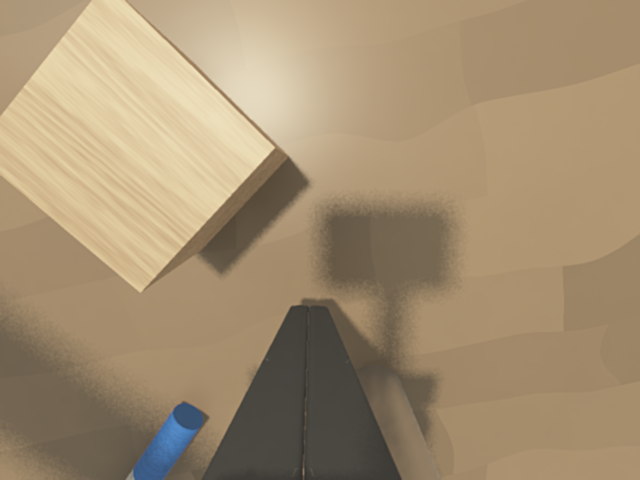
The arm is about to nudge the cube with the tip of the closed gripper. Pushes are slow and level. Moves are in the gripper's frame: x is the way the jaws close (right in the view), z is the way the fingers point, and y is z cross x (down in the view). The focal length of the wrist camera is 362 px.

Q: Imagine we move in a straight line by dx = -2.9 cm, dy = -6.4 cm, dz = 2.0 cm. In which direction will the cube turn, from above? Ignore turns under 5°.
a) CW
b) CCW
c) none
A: b

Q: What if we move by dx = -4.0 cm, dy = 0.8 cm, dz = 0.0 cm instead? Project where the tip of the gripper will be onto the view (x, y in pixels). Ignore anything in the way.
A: [219, 321]

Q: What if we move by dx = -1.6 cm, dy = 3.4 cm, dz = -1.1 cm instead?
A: [271, 384]

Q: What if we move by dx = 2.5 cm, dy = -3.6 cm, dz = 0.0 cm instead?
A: [375, 239]

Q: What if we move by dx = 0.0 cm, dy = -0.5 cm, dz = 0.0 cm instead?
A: [309, 301]

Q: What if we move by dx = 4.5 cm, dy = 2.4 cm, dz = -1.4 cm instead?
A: [410, 379]
